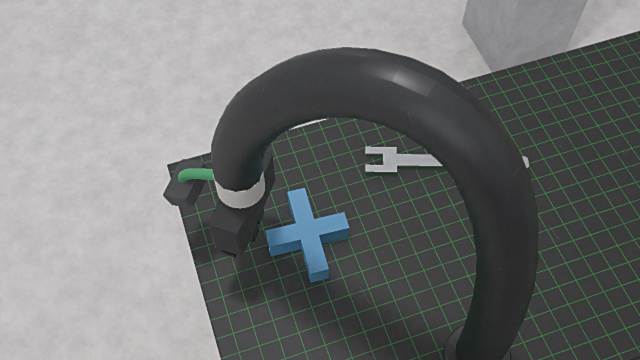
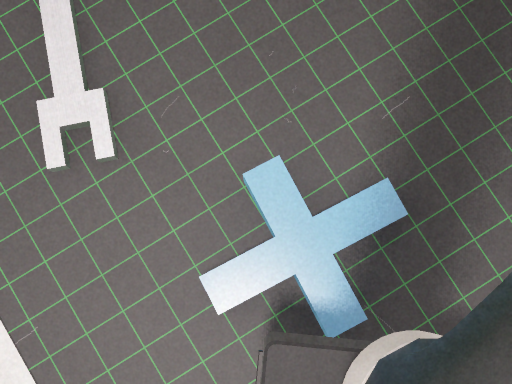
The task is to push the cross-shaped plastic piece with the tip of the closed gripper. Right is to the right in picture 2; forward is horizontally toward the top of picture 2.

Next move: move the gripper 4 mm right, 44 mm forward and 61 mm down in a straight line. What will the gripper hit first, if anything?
The cross-shaped plastic piece
